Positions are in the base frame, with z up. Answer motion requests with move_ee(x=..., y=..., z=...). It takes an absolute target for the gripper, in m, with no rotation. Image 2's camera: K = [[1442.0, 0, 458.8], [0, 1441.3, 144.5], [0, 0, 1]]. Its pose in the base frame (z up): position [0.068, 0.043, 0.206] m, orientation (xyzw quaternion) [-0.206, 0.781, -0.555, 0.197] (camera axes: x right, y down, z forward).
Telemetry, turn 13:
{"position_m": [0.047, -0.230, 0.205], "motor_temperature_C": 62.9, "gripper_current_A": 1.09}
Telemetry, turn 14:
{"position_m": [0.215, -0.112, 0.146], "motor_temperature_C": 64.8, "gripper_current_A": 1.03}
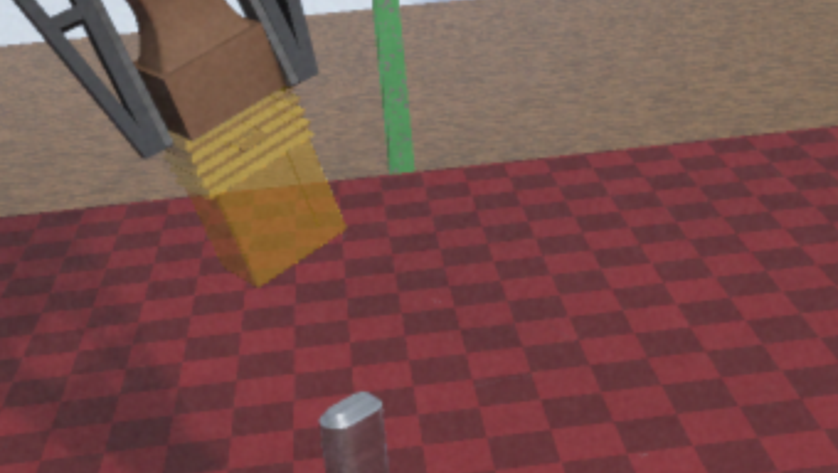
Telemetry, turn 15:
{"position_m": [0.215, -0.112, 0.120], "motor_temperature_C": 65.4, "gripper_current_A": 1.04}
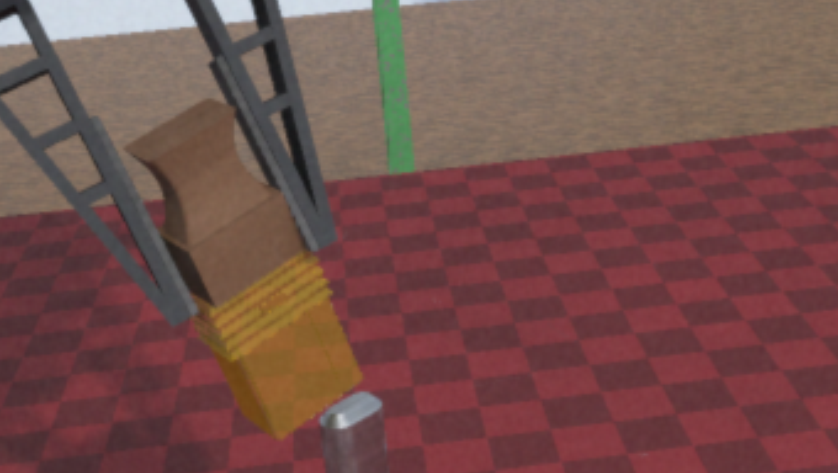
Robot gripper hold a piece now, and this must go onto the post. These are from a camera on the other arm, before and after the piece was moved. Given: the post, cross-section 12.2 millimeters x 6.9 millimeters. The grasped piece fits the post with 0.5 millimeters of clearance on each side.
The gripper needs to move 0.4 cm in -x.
move_ee(x=0.211, y=-0.112, z=0.120)
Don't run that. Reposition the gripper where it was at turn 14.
move_ee(x=0.215, y=-0.112, z=0.146)
